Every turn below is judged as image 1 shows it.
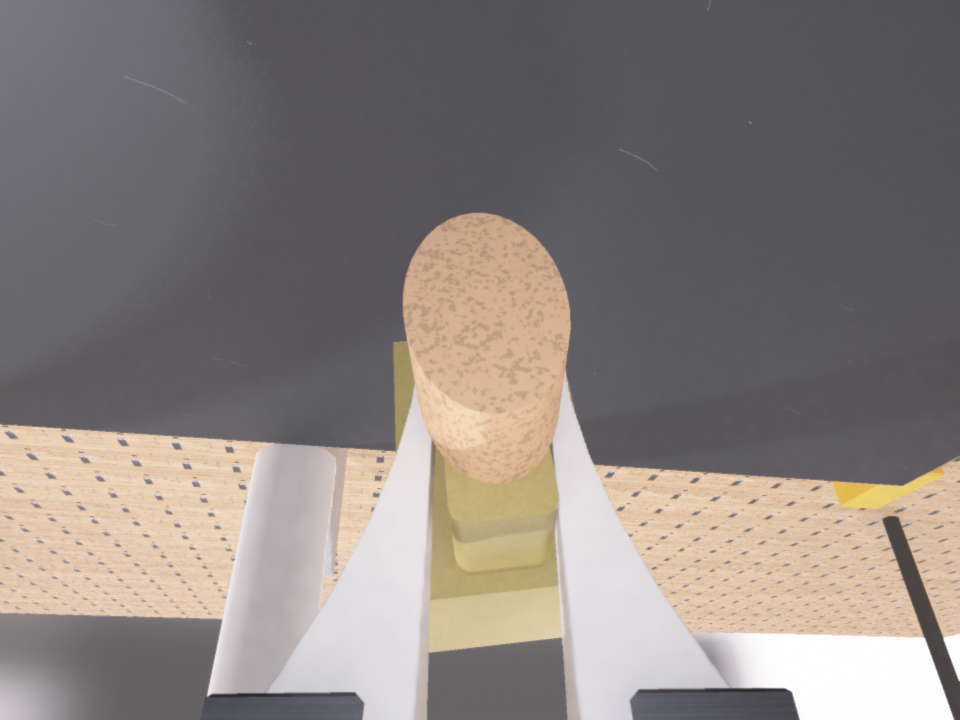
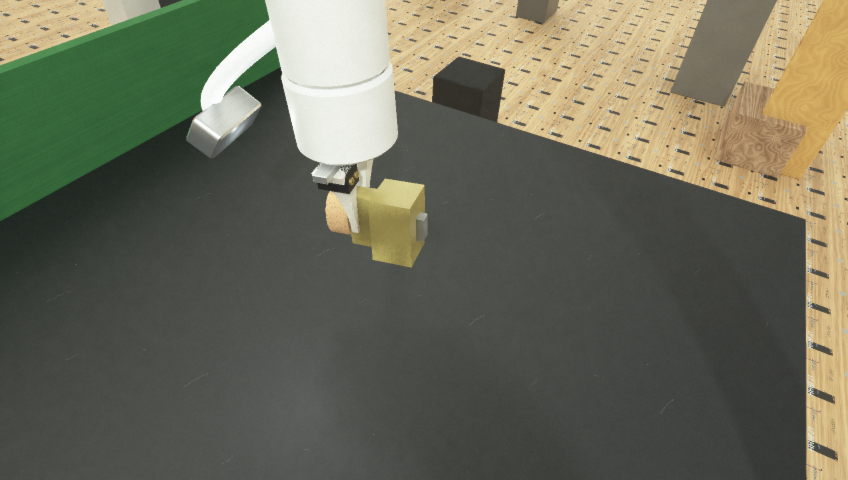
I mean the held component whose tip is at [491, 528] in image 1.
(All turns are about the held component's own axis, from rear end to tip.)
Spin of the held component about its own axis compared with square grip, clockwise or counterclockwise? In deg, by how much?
6° counterclockwise
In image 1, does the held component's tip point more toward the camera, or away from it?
away
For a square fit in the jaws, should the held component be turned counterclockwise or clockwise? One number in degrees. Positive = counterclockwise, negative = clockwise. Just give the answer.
-6
